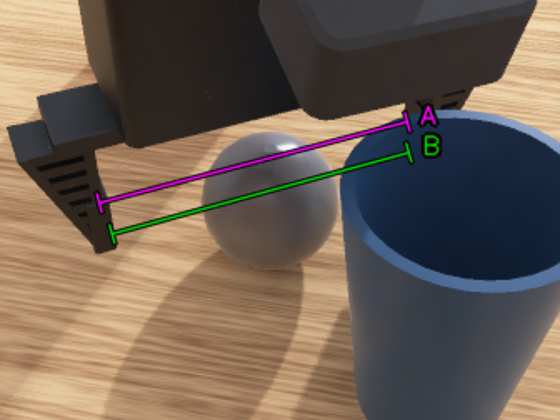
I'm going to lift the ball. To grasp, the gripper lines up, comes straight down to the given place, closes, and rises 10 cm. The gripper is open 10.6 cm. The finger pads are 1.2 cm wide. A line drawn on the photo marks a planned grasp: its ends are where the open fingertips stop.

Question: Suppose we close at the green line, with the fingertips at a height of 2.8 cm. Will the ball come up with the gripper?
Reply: Yes
